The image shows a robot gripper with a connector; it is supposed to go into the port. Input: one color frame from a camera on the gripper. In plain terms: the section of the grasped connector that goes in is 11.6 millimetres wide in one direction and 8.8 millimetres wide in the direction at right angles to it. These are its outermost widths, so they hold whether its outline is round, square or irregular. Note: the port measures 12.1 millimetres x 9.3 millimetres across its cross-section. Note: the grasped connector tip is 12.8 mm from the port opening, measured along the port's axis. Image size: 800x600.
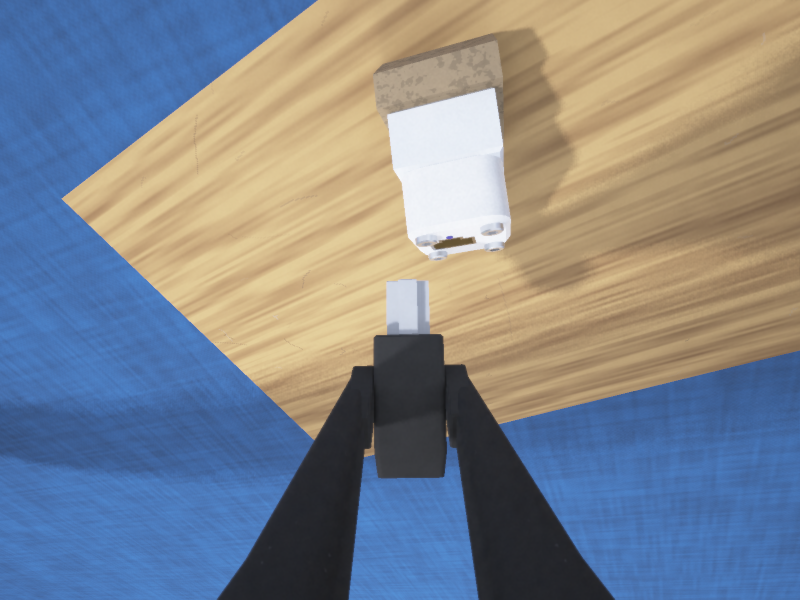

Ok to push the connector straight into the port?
No. Swing the connector's rear end 5 degrees right, pivoting on its leading end. Turn it 13 degrees counterclockwise, as seen from its rear end. Move the connector 15 mm right and 13 mm away from the camera. Then guide it straight in.
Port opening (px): (453, 243)
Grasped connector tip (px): (407, 282)
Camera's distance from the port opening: 13.4 cm
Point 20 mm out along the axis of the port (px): (461, 306)
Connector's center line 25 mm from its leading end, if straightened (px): (417, 372)
